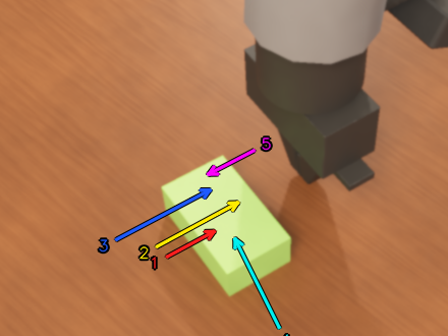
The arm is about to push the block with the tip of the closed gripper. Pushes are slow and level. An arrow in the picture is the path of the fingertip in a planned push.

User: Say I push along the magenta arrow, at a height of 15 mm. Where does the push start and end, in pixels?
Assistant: From (253, 150) to (208, 174)

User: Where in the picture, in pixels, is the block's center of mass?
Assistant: (225, 223)

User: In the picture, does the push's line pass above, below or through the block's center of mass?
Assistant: Above it

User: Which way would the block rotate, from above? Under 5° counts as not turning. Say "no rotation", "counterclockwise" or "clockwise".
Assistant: counterclockwise
